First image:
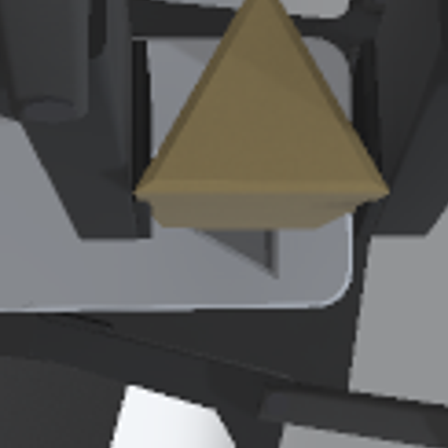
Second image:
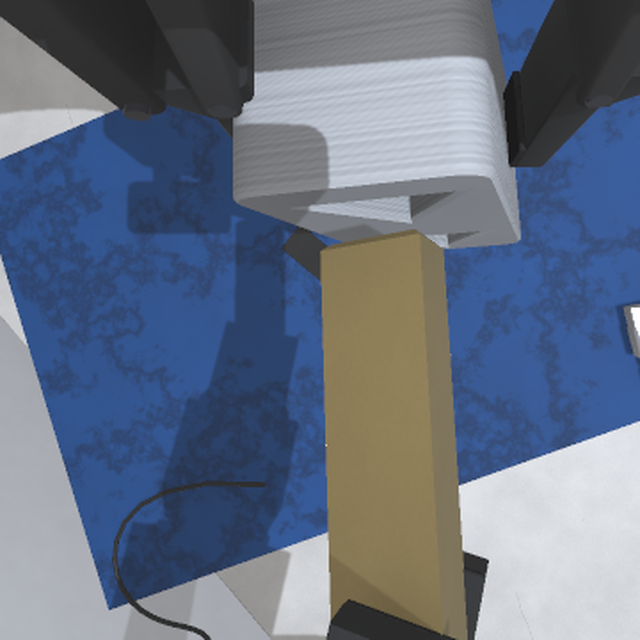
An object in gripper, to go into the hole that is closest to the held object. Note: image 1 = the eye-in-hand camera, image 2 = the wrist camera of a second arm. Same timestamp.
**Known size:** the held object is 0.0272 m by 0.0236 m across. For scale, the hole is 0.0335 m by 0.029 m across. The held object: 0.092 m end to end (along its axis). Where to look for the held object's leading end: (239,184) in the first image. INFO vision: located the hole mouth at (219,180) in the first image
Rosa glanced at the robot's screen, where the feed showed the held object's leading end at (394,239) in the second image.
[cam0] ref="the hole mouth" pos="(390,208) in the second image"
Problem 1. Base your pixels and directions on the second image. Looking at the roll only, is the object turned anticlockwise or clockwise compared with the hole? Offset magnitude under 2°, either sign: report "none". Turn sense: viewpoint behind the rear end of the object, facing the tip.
Anticlockwise
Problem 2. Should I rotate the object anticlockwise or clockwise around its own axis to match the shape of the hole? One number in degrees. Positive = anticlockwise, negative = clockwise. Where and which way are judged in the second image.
-29.2
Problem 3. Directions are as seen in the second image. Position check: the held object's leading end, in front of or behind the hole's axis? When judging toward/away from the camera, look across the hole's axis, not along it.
In front
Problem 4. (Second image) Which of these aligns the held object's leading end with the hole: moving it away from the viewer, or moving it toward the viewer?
Away
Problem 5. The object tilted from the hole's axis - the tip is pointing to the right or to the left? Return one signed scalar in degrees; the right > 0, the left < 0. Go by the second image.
0.0
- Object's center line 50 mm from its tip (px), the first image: (249,156)
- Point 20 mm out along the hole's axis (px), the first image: (221,171)
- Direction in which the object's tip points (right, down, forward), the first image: [-0.03, -0.03, 1.00]
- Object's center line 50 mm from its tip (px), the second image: (407,505)
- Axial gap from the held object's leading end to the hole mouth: 7 mm
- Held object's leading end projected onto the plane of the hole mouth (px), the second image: (392,205)
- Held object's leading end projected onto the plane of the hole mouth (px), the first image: (238,187)
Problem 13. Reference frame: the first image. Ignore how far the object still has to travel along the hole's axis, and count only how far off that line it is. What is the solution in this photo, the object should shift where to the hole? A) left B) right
A
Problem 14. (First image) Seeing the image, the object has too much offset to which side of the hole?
The right
